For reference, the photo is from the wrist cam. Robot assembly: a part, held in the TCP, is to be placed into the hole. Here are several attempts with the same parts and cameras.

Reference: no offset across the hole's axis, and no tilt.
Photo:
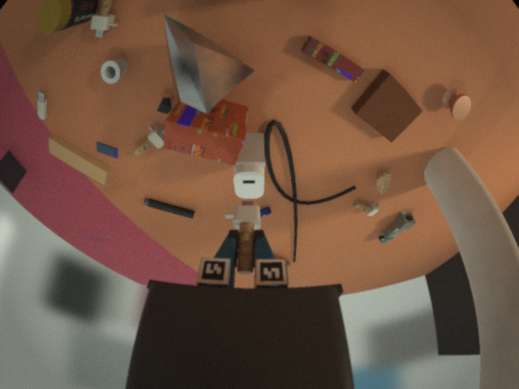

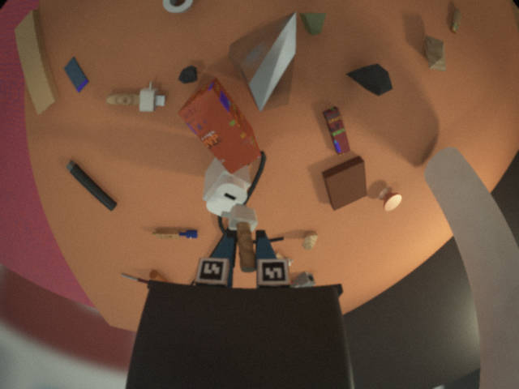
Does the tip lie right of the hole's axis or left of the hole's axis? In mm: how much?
8 mm right

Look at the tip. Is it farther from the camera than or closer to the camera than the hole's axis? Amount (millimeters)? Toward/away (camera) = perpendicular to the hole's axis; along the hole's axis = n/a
5 mm farther
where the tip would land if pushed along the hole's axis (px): (240, 200)

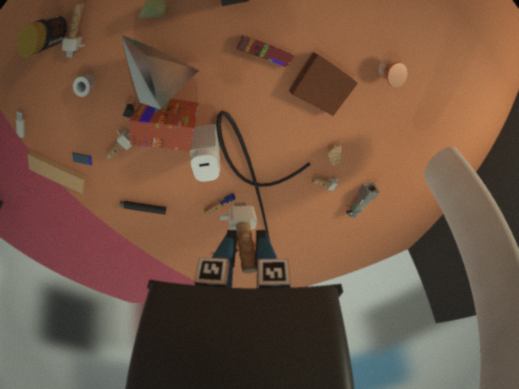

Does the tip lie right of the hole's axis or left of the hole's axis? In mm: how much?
29 mm right

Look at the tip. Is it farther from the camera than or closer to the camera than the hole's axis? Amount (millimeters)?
5 mm closer
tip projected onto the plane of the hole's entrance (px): (233, 159)

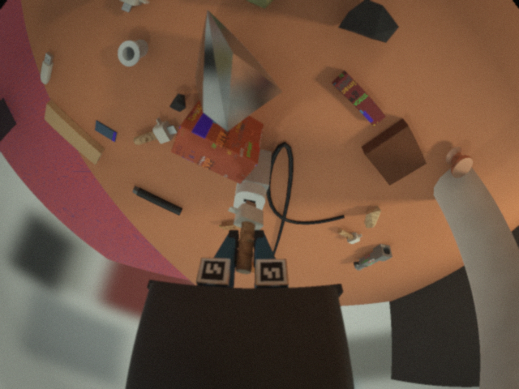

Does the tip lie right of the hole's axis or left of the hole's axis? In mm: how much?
1 mm right

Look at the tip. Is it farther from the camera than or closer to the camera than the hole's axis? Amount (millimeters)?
9 mm closer
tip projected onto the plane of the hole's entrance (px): (252, 194)

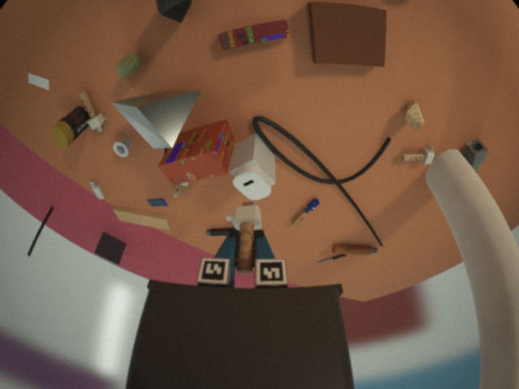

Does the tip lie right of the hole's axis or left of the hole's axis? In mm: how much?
1 mm right

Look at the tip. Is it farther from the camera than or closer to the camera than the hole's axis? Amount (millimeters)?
2 mm closer
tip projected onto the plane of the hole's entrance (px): (250, 181)

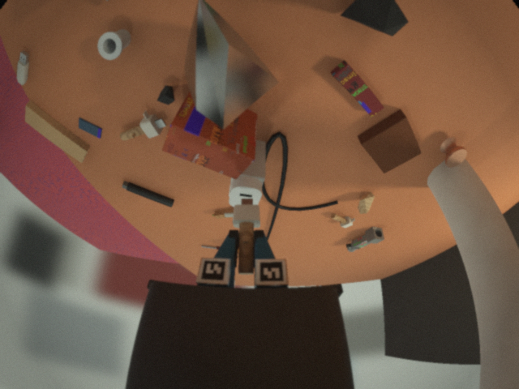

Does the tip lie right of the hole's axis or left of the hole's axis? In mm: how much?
1 mm right

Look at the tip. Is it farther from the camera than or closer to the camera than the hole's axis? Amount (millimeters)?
9 mm closer
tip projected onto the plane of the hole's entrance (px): (247, 189)

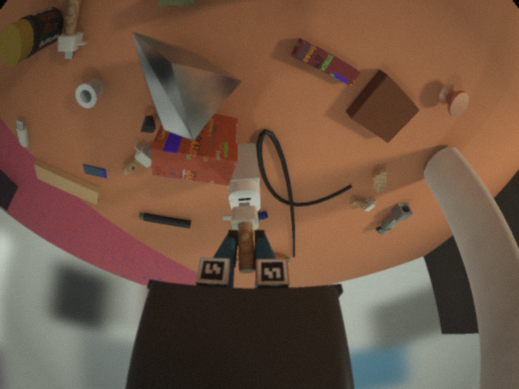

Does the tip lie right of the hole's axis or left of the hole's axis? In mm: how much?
0 mm

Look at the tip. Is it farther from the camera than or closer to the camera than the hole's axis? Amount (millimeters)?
4 mm closer
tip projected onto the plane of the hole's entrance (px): (244, 196)
